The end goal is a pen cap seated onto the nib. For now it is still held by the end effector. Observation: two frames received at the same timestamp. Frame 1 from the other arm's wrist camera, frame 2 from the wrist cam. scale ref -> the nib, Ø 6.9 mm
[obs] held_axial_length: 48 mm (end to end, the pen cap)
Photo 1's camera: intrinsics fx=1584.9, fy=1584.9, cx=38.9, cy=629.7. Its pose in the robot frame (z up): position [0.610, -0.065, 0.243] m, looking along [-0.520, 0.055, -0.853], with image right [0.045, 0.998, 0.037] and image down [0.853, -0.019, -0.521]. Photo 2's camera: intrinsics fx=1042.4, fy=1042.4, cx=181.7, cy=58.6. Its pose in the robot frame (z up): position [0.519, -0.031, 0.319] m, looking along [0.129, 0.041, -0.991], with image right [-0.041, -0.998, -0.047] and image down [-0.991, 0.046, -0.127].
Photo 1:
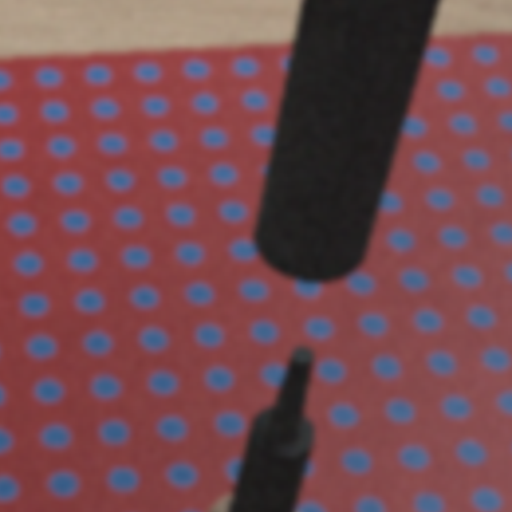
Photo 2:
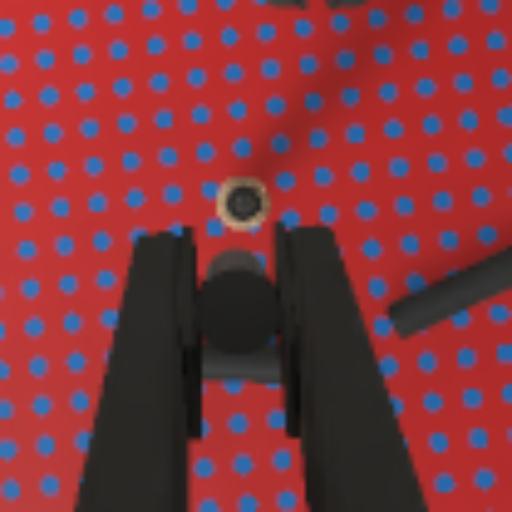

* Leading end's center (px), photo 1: [309, 243]
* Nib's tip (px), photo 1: [303, 354]
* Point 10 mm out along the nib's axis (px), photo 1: [324, 274]
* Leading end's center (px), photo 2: [236, 280]
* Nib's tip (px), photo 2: [244, 204]
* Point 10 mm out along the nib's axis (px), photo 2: [245, 205]
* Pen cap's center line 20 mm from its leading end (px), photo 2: [236, 291]
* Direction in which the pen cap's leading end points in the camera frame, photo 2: [0.05, 0.13, 0.99]
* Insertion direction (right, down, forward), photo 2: [0.05, 0.13, 0.99]
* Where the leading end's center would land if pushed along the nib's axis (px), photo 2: [236, 279]
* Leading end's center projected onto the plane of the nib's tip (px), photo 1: [307, 249]
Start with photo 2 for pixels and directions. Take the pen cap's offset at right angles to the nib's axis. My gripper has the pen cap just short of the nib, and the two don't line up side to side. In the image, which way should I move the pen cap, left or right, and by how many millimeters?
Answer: Right, 1.6 mm
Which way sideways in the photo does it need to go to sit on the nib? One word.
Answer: right
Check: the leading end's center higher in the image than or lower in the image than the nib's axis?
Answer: Lower
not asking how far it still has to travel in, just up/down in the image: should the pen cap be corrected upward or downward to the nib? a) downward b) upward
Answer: b
